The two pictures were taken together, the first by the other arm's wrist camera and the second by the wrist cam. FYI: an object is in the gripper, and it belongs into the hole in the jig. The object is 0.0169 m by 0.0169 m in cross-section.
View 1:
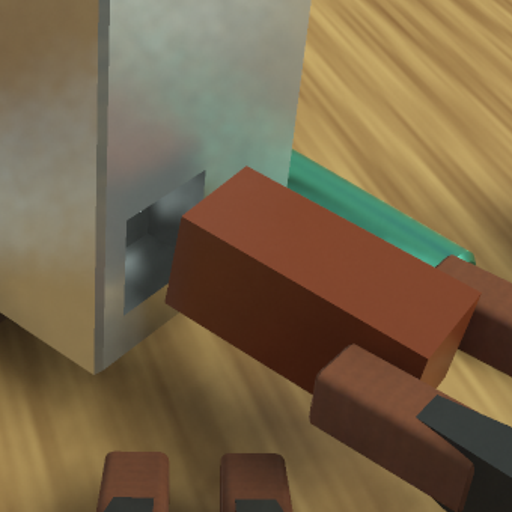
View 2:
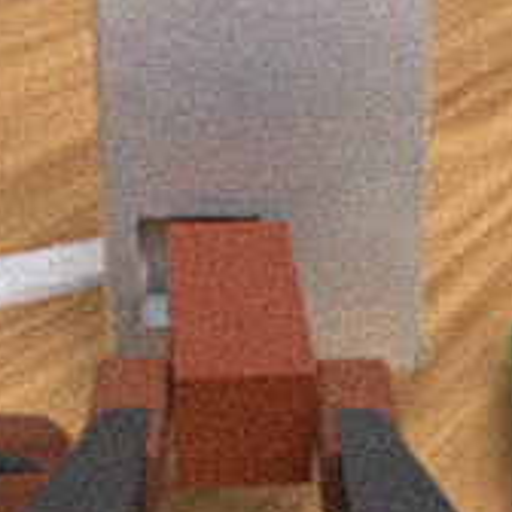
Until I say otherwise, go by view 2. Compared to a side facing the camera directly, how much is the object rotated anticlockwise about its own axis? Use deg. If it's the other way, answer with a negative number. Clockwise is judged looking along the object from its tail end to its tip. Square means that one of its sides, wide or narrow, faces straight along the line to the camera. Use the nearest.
-6
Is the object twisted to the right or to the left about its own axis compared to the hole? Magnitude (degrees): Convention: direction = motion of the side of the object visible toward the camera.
right, 1 degree
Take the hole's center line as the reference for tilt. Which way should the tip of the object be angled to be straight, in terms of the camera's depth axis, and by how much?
Away from the camera, 6°
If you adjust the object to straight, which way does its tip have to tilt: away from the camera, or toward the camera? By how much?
Away from the camera, 6 degrees
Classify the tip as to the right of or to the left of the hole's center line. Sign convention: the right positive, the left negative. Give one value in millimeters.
4.0
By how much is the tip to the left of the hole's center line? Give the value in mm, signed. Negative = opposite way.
-4.0
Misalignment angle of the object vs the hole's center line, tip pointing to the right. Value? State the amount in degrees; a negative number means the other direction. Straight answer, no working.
-5
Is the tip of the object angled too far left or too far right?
Too far left
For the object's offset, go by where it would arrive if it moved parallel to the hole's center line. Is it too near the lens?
Yes
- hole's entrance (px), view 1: [164, 242]
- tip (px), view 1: [205, 234]
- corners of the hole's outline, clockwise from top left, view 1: [126, 220], [205, 169], [198, 261], [123, 315]
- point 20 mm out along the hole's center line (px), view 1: [272, 302]
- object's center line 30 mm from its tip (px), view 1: [381, 336]
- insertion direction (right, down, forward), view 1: [-0.75, -0.40, 0.52]
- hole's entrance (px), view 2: [199, 271]
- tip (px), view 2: [226, 273]
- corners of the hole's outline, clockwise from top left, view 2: [137, 216], [258, 215], [259, 324], [141, 325]
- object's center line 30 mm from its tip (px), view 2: [240, 392]
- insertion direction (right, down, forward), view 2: [0.04, -0.24, 0.97]
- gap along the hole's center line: 4.4 mm
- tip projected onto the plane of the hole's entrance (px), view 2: [226, 261]
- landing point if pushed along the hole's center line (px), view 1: [182, 221]
